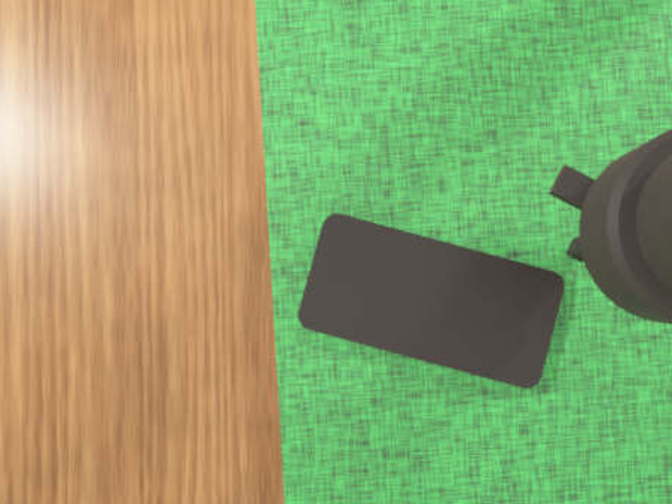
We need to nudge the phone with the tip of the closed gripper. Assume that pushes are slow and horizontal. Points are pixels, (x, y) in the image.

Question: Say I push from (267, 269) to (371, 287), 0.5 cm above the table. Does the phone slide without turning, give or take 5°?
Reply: Yes
